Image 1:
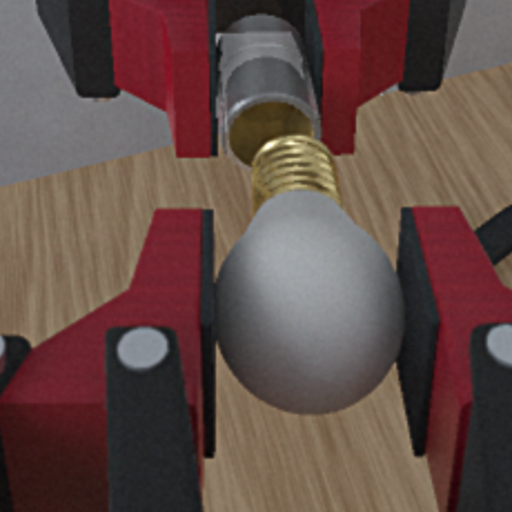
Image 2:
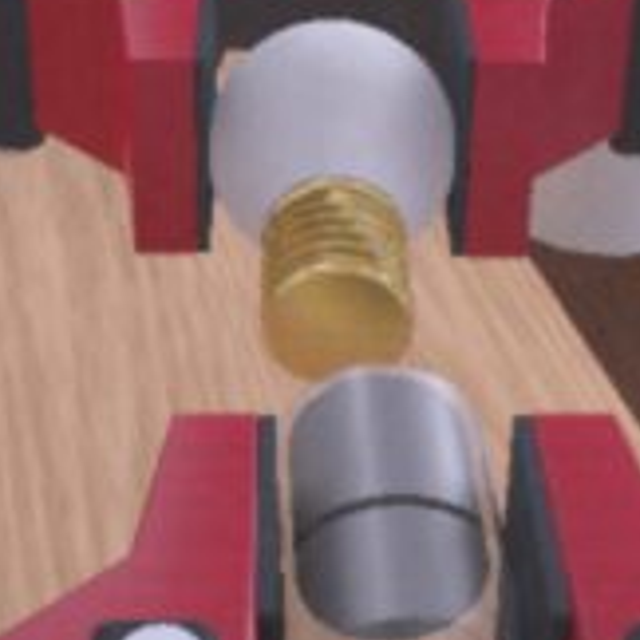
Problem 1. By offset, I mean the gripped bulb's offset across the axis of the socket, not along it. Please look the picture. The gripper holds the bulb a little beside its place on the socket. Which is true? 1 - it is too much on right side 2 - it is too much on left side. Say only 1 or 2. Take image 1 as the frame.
1

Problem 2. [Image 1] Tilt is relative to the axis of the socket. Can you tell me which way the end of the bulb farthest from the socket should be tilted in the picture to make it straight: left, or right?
Right

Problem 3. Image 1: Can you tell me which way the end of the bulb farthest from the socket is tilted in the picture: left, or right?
Left

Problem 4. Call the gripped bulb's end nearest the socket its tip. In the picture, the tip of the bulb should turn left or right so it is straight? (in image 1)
left

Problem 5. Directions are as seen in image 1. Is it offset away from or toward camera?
Toward

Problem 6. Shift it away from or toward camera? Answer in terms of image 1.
Away

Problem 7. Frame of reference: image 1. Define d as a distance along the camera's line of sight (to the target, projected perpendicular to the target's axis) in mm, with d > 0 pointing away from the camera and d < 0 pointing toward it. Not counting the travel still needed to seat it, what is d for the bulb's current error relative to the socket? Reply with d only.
-2.0
